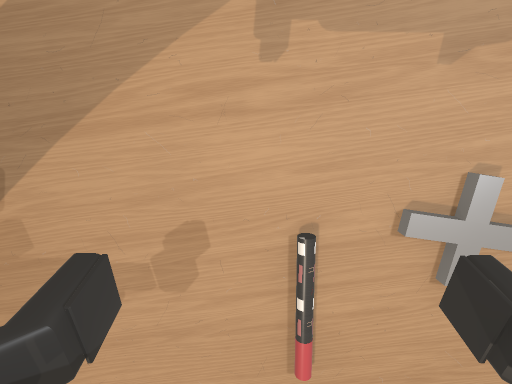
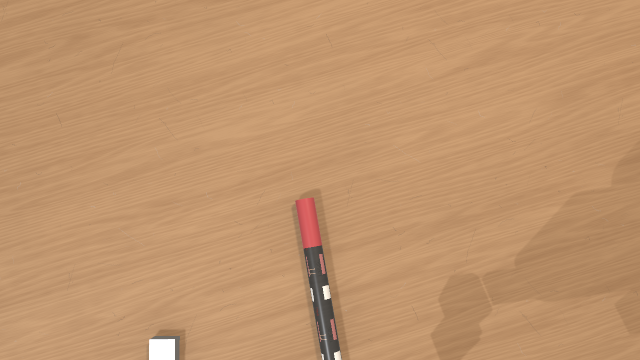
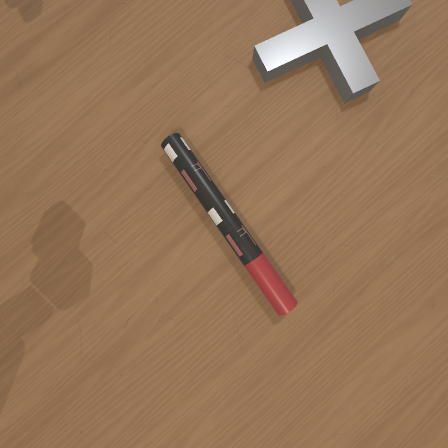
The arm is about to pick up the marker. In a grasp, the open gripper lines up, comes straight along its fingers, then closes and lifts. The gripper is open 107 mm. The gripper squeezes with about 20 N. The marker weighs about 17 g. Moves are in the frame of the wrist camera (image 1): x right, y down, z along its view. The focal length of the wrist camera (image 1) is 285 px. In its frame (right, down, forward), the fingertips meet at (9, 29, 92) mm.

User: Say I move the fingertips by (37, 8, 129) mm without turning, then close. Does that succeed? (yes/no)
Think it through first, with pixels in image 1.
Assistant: Open fingertips: (246, 239) and (384, 239)
Their height above the table: 31 mm
Way in: clear.
Between the pads: nothing. They close 13 mm short of it.
Answer: no
